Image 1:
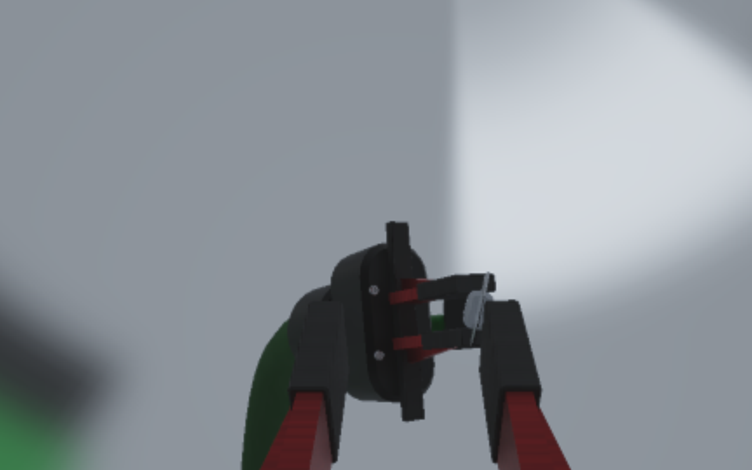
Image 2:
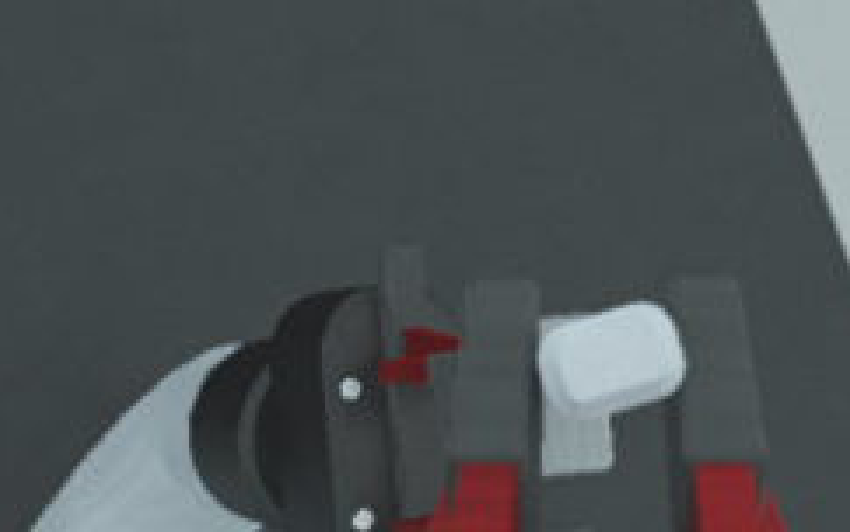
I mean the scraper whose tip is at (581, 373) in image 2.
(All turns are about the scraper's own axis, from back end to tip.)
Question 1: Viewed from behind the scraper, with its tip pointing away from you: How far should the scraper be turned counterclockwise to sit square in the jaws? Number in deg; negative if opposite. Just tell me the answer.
-17

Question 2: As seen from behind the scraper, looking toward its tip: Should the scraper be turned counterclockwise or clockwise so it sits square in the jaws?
clockwise
